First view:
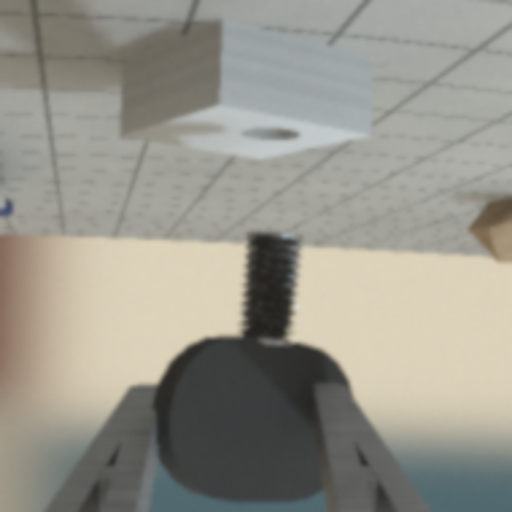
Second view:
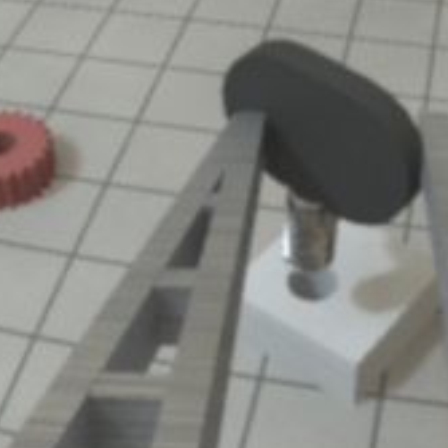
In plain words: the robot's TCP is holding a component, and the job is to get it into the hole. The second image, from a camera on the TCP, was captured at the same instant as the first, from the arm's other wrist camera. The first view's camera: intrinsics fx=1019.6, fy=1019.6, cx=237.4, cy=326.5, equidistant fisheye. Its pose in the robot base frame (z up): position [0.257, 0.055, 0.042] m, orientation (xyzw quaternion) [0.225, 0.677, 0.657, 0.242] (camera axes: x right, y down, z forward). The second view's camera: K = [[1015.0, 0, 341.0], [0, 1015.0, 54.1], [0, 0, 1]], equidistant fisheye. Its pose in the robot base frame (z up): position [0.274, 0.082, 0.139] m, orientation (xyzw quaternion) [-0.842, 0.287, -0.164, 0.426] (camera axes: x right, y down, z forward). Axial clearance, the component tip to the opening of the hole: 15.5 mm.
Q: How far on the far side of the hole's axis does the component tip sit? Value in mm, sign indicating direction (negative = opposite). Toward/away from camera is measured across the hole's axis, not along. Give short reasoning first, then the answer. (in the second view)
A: The second view: tip at (307, 255), hole at (312, 282)
The first view: tip at (275, 234), hole at (271, 134)
Let g be the gap along the axis, d the offset away from the second view's camera, and s the offset to the right in the second view
s ≈ -0.8 mm
In the second view it looks 4.0 mm out along the axis: 0.66 g + 0.75 d = 4.0
In the first view it looks 13.4 mm out along the axis: 0.98 g + 0.21 d = 13.4
Solving: g = 15.4 mm, d = -8.3 mm
Answer: -8.3
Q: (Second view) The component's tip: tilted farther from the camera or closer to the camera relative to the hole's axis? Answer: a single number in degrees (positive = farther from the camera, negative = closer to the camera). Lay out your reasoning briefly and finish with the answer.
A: Tip at (307, 255)
30 mm back along its center line: (324, 102)
If it were straight, that would be at (310, 97)
The difference has a component of 4.6 px closer to the camera
At about 4.78 px/mm, that's 4.6 / 4.78 = 1.0 mm
Its back end leans asin(1.0 / 30) = 2° that way, so its tip points farther from the camera
Answer: 2
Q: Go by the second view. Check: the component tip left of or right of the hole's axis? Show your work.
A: Tip at (307, 255), hole at (312, 282)
Gap along the axis ≈ 15.5 mm
Pushed straight in, it lands at (307, 320)
Its miss has a component of 4.9 px left
Scale that way ≈ 6.15 px/mm
Offset = 4.9 / 6.15 = 0.8 mm
Answer: left
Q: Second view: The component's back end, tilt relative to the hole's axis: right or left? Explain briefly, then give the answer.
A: Tip at (307, 255)
30 mm back along its center line: (324, 102)
If it were straight, that would be at (310, 97)
The difference has a component of 14.3 px right
At about 7.72 px/mm, that's 14.3 / 7.72 = 1.9 mm
Its back end leans asin(1.9 / 30) = 4° that way, so its tip points left
Answer: right
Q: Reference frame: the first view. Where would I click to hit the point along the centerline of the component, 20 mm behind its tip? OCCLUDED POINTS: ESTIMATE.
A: (261, 383)
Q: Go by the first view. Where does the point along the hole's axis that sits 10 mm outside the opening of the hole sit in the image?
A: (269, 202)
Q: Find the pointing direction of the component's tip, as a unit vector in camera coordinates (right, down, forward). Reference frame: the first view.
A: [0.09, -0.99, 0.05]
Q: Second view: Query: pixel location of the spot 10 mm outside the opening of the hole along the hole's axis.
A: (313, 240)
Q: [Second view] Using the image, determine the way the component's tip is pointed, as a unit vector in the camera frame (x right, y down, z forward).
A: [-0.09, 0.79, 0.61]
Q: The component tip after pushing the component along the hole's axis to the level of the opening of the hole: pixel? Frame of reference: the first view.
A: (278, 121)
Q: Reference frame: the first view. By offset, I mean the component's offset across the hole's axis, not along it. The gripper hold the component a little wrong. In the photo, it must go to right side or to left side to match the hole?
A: Left side
